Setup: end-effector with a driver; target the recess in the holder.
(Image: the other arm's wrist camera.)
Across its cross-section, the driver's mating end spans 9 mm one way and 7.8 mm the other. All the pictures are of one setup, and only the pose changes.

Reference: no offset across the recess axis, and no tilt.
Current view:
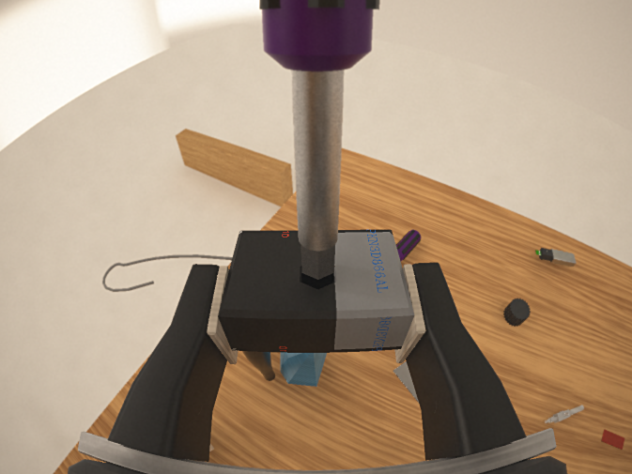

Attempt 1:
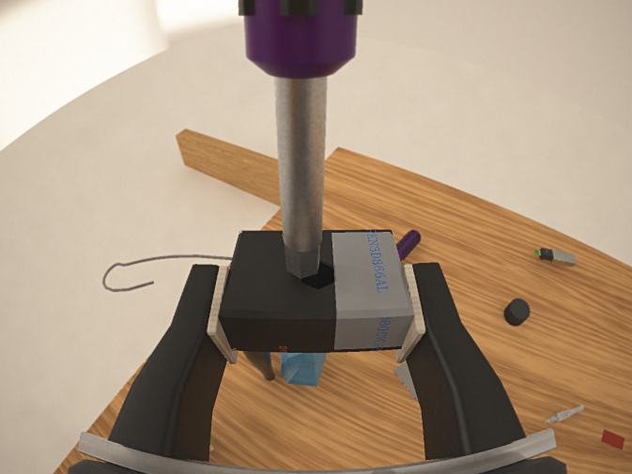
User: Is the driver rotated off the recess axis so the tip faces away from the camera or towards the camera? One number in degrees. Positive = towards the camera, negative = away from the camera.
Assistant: -2
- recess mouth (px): (318, 273)
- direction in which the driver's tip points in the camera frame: [-0.01, 0.77, 0.63]
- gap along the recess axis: 1.7 mm

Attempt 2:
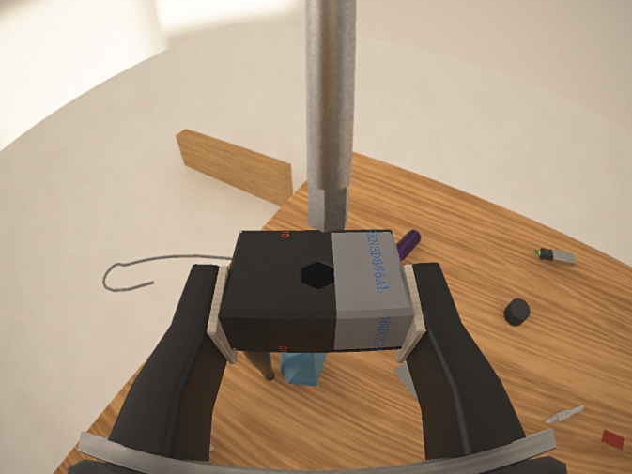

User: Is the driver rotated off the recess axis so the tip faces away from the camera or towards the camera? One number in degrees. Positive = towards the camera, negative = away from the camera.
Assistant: 8
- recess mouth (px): (318, 273)
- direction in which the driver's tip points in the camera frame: [0.00, 0.87, 0.48]
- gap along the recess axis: 17.2 mm

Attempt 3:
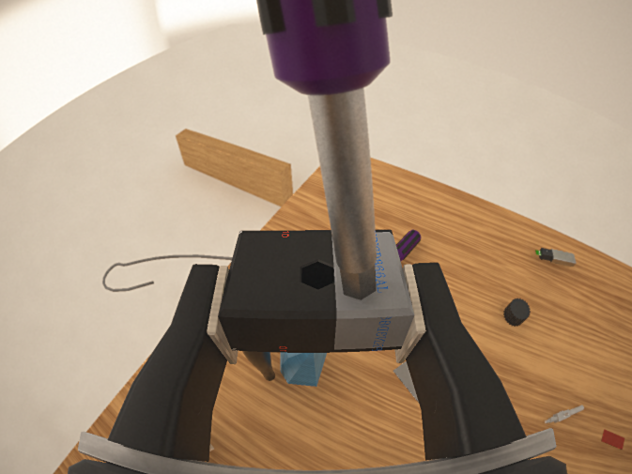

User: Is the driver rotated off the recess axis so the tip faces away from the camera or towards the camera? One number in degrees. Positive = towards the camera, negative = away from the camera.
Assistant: -1
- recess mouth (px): (318, 273)
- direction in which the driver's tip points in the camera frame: [0.16, 0.79, 0.60]
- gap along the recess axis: 0.7 mm

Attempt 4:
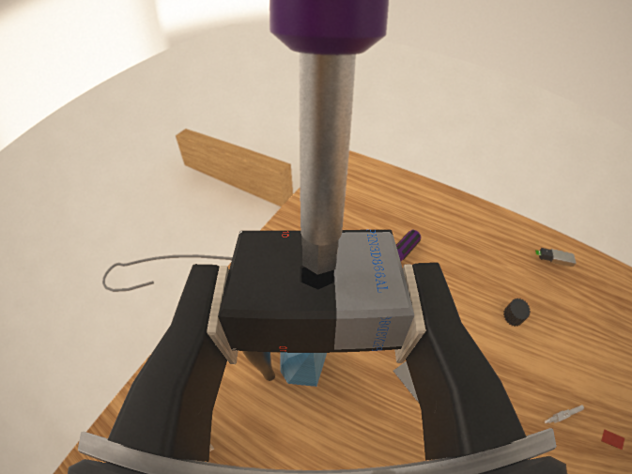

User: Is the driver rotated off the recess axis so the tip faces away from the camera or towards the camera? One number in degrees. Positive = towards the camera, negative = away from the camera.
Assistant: -2
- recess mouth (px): (318, 273)
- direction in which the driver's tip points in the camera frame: [-0.02, 0.77, 0.63]
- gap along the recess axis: 5.6 mm

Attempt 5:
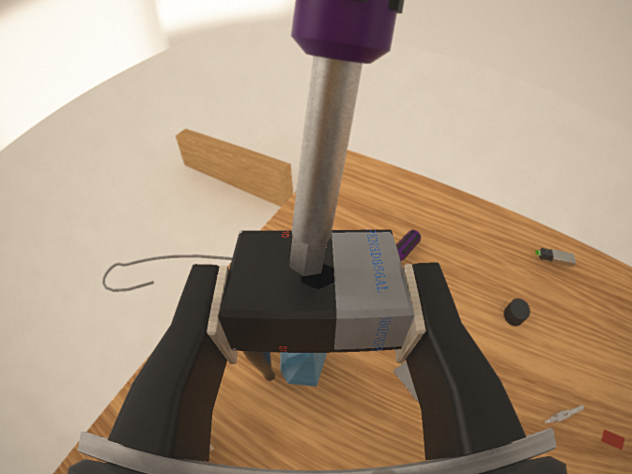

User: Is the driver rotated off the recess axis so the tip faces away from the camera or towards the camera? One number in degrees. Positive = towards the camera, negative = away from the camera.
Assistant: 5
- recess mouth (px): (318, 273)
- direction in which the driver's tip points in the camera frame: [-0.13, 0.84, 0.52]
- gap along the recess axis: 3.5 mm

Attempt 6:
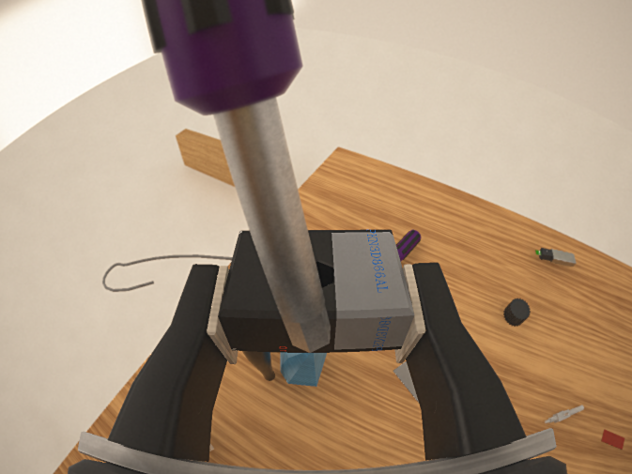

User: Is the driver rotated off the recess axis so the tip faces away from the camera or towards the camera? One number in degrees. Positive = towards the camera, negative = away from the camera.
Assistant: 8
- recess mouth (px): (318, 273)
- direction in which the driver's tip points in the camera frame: [0.19, 0.86, 0.48]
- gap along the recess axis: 1.0 mm

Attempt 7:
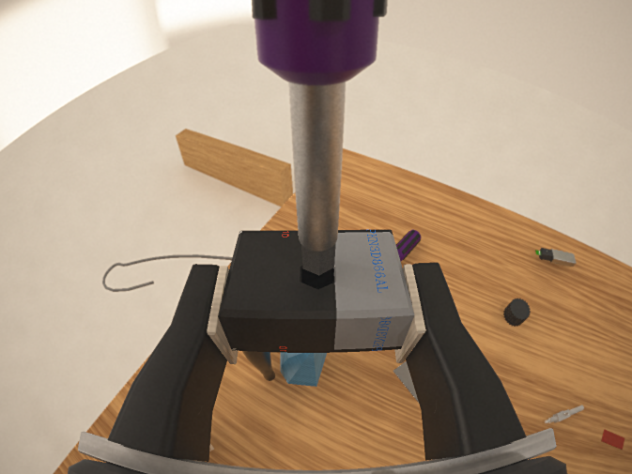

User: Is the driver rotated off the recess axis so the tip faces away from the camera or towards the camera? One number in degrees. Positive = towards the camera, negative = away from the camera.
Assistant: -8
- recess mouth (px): (318, 273)
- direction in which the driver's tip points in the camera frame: [0.01, 0.71, 0.71]
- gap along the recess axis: 2.5 mm
